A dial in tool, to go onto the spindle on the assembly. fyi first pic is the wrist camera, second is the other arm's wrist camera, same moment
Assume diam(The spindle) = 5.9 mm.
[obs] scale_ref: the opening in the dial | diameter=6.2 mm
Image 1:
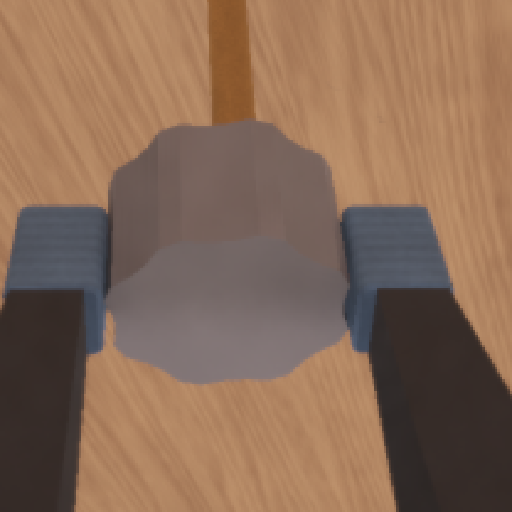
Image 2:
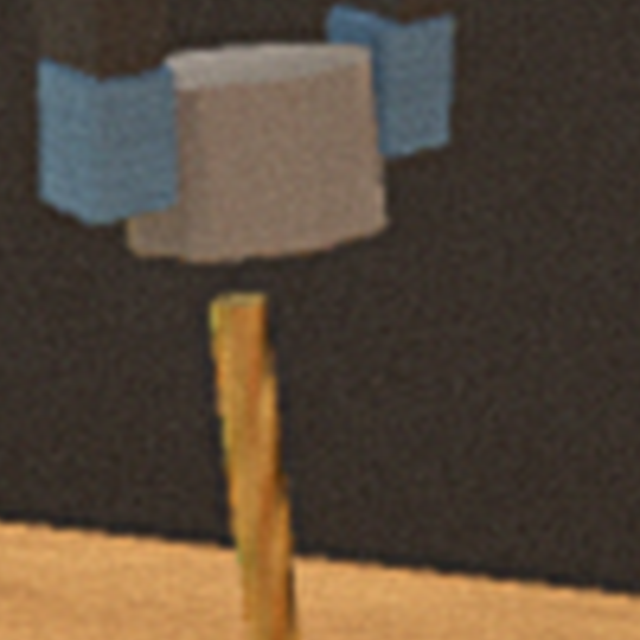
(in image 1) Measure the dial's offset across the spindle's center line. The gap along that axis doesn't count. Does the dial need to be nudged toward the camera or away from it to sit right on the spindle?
Away from it

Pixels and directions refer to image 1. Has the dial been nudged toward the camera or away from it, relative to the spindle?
Toward it

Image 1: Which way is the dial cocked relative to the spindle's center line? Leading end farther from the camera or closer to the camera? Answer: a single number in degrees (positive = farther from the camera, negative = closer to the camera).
-1

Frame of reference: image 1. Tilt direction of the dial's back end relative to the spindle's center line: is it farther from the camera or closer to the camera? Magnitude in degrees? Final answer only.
farther, 1 degree

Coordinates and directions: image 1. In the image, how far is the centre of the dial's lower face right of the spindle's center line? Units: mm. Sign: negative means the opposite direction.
-2.1

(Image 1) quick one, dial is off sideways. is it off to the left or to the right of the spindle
to the left
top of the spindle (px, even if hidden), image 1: [236, 166]
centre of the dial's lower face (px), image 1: [221, 197]
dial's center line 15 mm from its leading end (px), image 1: [227, 296]
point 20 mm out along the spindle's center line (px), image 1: [244, 289]
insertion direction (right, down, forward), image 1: [-0.02, -0.68, 0.73]
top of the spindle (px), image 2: [237, 301]
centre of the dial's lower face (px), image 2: [260, 230]
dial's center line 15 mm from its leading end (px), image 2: [243, 91]
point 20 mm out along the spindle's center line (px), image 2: [218, 117]
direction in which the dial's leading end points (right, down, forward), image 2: [0.07, 0.95, 0.31]
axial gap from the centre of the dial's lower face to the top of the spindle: 7.5 mm
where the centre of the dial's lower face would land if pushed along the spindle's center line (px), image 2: [267, 299]
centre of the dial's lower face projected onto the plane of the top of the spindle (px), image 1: [219, 154]

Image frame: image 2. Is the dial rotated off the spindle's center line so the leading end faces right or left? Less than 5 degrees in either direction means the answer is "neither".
neither

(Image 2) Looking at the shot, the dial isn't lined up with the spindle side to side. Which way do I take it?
Left

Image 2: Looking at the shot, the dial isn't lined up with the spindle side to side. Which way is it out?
Right
